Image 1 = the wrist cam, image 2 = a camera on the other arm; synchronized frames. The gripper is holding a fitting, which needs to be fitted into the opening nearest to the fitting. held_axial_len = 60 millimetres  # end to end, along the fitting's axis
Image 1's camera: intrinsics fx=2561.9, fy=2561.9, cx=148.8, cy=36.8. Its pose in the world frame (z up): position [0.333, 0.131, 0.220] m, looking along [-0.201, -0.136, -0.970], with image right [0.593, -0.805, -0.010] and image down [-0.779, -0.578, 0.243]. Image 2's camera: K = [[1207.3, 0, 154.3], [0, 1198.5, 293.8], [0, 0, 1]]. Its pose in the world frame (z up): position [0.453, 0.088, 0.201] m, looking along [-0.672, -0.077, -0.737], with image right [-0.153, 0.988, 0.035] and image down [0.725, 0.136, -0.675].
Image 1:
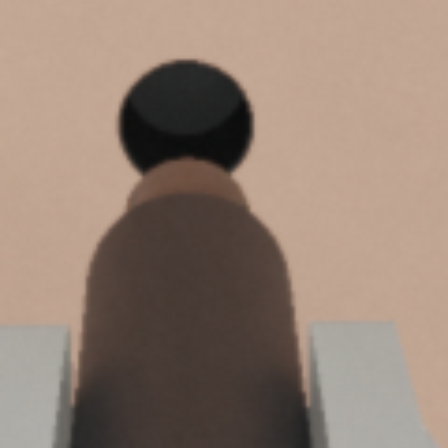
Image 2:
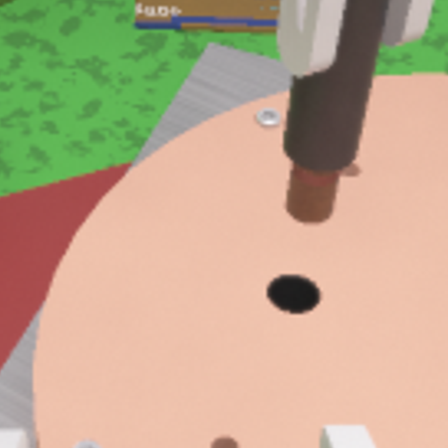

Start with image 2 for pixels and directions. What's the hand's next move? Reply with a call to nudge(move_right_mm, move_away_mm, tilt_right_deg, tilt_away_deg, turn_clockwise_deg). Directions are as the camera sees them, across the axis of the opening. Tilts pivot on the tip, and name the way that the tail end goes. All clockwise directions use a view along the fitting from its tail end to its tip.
nudge(0.0, 0.0, 0, 0, 0)
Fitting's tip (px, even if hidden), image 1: (187, 217)
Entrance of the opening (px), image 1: (186, 125)
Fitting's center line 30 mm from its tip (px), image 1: (189, 379)
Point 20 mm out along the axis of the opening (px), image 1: (187, 204)
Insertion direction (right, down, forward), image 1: [0.01, -0.24, 0.97]
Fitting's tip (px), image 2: (309, 208)
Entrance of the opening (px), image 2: (293, 293)
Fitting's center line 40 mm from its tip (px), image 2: (341, 25)
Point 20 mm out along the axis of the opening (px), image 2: (306, 220)
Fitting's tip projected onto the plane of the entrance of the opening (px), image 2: (293, 293)
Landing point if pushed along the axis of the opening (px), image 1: (186, 125)
